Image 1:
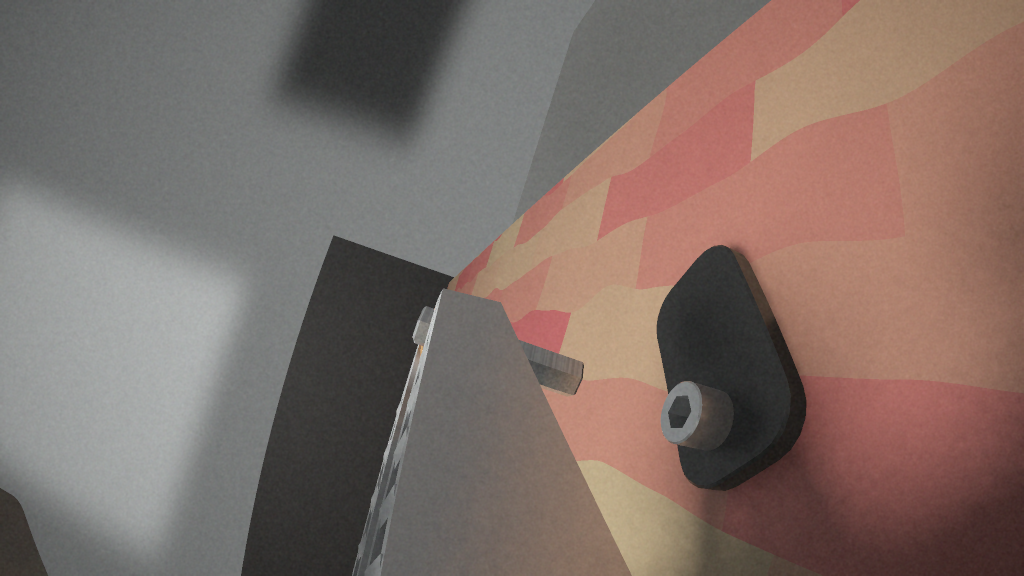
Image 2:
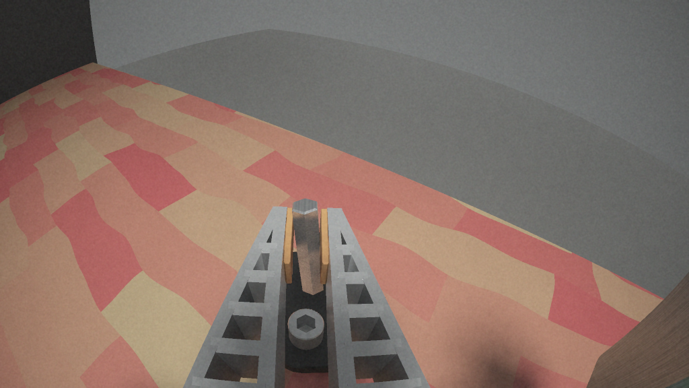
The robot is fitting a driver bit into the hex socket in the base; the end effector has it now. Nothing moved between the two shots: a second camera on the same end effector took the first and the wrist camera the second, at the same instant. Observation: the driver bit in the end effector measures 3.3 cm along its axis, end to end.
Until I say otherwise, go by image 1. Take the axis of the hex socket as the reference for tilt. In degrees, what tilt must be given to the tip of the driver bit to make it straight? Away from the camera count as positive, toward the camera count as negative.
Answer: +8.6°
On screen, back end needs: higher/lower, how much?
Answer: Lower, 2.2°
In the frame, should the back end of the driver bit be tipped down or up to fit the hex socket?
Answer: down
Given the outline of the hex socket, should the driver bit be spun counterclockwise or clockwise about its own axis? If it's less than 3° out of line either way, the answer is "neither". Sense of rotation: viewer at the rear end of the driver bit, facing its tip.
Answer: neither
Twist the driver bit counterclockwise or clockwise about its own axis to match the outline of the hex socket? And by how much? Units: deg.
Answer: Counterclockwise, 0.9°
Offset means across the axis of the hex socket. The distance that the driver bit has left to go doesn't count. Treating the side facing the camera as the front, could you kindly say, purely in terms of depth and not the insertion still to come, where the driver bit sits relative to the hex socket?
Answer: In front of it
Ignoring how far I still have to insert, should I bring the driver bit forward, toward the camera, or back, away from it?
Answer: I should bring it back.
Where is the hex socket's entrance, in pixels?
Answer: (679, 411)
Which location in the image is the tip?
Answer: (577, 380)
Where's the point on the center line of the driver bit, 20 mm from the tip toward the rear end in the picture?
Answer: (480, 346)
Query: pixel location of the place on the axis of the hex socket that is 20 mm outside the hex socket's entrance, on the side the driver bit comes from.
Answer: (605, 391)
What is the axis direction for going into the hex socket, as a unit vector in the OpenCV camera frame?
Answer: [0.92, 0.32, 0.22]
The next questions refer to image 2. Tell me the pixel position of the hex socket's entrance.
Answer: (305, 323)
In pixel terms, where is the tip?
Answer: (313, 287)
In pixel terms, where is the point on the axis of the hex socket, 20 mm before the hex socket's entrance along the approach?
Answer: (305, 297)
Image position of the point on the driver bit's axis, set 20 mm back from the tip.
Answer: (308, 241)
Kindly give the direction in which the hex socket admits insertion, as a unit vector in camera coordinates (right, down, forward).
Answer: [-0.09, 0.78, 0.61]
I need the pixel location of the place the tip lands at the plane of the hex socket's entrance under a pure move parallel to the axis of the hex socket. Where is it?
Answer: (312, 326)
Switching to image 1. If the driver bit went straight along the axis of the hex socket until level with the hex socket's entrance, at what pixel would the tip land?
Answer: (687, 410)
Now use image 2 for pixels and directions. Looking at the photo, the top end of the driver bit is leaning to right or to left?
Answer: left
